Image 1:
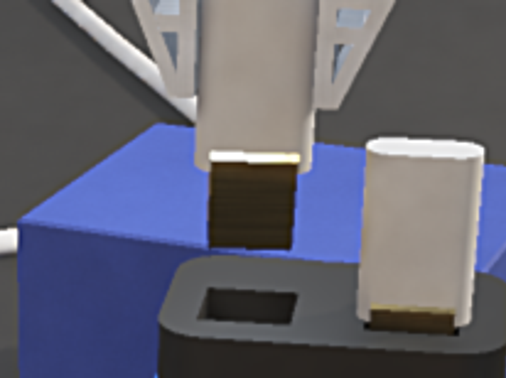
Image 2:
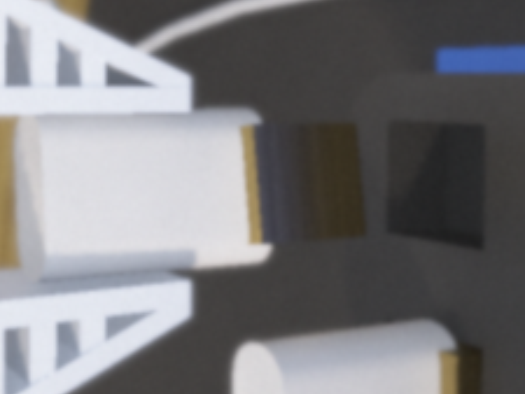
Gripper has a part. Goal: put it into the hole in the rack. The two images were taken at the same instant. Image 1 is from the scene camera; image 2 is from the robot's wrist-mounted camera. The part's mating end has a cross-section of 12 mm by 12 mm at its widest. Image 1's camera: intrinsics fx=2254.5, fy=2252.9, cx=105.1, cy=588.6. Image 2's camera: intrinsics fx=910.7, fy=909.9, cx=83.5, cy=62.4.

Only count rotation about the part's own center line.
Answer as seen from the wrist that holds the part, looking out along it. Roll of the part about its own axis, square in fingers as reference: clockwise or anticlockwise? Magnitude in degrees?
8° anticlockwise
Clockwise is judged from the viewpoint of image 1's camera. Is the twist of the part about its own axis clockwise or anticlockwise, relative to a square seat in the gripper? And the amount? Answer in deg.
8° anticlockwise
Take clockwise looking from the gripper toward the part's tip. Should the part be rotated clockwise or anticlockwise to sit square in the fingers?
Clockwise
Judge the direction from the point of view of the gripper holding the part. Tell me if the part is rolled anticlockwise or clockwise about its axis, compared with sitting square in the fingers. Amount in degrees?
8° anticlockwise
